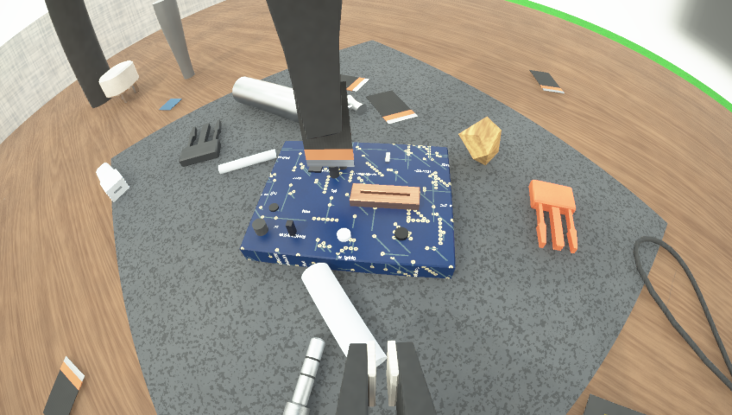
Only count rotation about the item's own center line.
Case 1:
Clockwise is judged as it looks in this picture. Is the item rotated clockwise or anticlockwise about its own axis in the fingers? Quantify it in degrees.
Clockwise, 21.6°

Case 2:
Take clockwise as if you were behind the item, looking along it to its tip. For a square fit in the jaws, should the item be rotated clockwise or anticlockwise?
Anticlockwise
